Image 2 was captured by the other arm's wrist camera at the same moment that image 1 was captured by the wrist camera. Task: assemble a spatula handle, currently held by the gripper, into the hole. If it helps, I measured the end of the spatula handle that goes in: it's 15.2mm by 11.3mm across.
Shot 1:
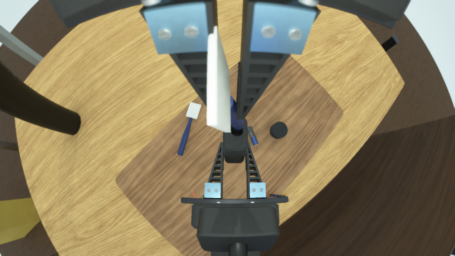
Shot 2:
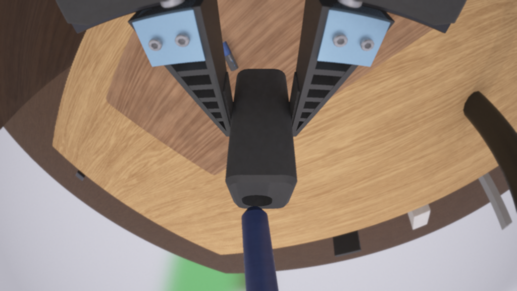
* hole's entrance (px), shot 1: [237, 128]
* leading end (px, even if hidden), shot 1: [238, 123]
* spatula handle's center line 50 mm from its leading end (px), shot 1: [235, 116]
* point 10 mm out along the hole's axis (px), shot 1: [237, 124]
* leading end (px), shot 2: [254, 211]
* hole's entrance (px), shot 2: [257, 201]
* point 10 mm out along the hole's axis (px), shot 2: [256, 223]
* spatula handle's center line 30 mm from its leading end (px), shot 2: [260, 276]
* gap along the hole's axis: 3.5 mm
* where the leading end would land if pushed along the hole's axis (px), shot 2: [254, 204]
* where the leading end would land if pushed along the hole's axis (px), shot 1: [238, 124]
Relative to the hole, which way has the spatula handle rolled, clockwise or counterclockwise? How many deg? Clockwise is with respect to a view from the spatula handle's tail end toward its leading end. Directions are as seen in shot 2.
0.0 degrees
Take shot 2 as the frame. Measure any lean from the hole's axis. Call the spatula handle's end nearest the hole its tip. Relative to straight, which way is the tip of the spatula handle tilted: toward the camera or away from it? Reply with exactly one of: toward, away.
away
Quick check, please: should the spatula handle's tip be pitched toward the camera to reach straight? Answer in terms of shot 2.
Yes
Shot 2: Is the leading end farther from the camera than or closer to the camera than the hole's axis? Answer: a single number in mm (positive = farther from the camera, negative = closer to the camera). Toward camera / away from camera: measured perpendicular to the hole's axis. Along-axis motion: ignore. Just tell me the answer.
5.1
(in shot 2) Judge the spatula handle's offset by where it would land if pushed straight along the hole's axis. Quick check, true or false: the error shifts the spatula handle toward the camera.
False
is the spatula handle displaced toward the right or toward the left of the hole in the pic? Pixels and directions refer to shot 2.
toward the left
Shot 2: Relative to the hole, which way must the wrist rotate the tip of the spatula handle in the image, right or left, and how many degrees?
Right, 5.2 degrees
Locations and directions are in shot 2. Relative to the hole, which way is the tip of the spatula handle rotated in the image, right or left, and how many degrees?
Left, 5.2 degrees
